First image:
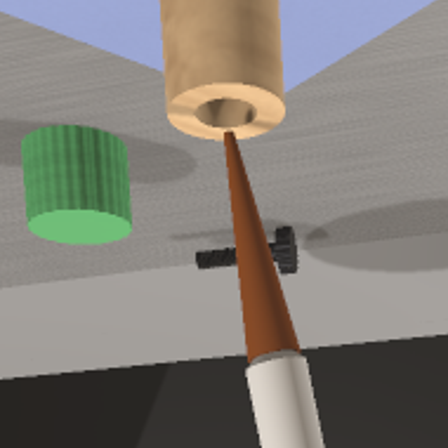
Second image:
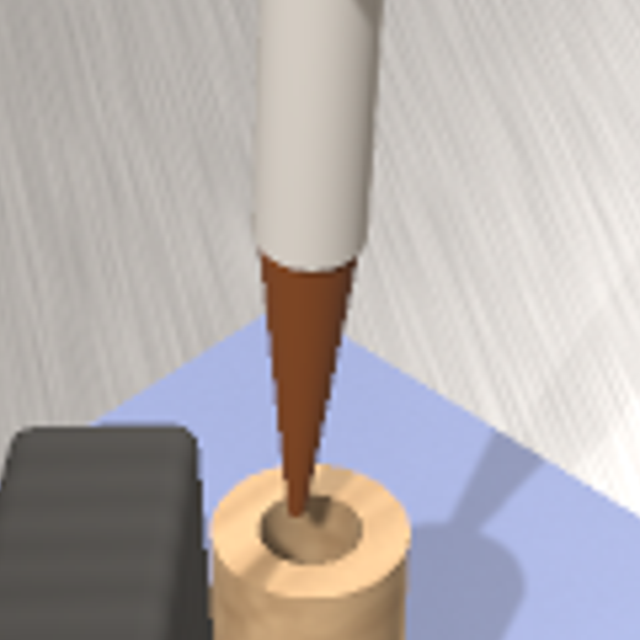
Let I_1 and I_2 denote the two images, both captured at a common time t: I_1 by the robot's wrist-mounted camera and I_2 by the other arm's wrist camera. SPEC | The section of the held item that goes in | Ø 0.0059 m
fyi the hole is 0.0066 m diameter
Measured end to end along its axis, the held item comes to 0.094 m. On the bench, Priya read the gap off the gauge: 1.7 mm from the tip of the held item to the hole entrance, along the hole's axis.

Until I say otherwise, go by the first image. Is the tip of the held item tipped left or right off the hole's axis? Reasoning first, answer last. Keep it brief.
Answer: Tip at (228, 133)
30 mm back along its center line: (285, 409)
If it were straight, that would be at (245, 415)
The difference has a component of 39.5 px right
At about 9.19 px/mm, that's 39.5 / 9.19 = 4.3 mm
Its tail end leans asin(4.3 / 30) = 8° that way, so its tip points left
So: left
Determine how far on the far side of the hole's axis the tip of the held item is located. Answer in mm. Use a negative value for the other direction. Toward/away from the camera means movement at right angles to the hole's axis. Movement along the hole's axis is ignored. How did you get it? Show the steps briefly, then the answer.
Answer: The first image: tip at (228, 133), hole at (226, 113)
The second image: tip at (296, 510), hole at (310, 529)
Let g be the gap along the axis, d the offset away from the first image's camera, and s the offset to the right in the first image
s ≈ 0.1 mm
In the first image it looks 1.9 mm out along the axis: 0.91 g + 0.42 d = 1.9
In the second image it looks -0.9 mm across the axis (right is positive): -1.0 d - 0.06 s = -0.9
Solving: g = 1.7 mm, d = 0.9 mm
So: +0.9
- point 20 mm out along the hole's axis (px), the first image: (237, 305)
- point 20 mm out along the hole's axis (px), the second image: (317, 278)
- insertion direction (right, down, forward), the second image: [-0.04, 0.79, 0.62]
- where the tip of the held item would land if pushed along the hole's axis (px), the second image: (296, 529)
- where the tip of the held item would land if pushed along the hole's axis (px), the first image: (227, 117)
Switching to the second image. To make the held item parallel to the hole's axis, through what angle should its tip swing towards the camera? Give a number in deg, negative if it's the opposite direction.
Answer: +8
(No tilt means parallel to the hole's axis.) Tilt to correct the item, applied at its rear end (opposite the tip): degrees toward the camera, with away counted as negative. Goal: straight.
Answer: -8°
